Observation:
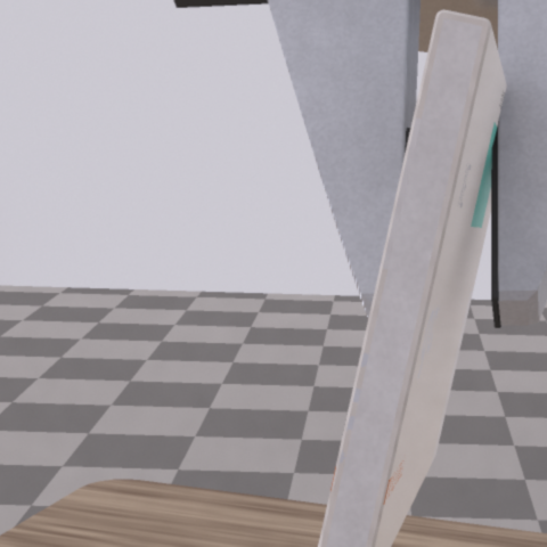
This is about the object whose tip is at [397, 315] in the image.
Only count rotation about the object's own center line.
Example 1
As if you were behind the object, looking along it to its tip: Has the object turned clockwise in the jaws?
no
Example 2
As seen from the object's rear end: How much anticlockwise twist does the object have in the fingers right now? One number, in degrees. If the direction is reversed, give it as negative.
14.0
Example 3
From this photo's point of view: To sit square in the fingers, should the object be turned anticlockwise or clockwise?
anticlockwise
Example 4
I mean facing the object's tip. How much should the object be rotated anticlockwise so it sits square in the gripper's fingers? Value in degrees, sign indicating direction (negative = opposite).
14.0
